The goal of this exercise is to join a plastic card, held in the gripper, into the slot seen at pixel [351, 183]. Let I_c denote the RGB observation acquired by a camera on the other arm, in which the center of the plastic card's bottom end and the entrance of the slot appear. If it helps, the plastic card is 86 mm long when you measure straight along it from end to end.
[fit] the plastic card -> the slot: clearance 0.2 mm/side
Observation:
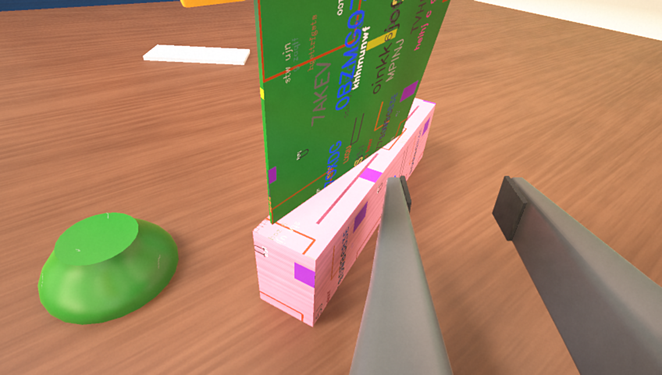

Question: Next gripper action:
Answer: Tilt the plastic card's top 4° left and 15° away from the camera, pivoting on its tip. Roll it 16° counterclockwise, as seen from its top. Move the plastic card 3.0 mm right and 26.3 mm away from the camera. Then slide it straight in.
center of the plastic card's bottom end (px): (343, 173)
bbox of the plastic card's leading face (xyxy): [274, 135, 398, 222]
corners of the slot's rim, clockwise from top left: (375, 153), (378, 154), (320, 222), (317, 221)
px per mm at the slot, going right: 2.5
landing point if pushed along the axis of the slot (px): (338, 228)
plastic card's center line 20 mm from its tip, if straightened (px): (350, 110)
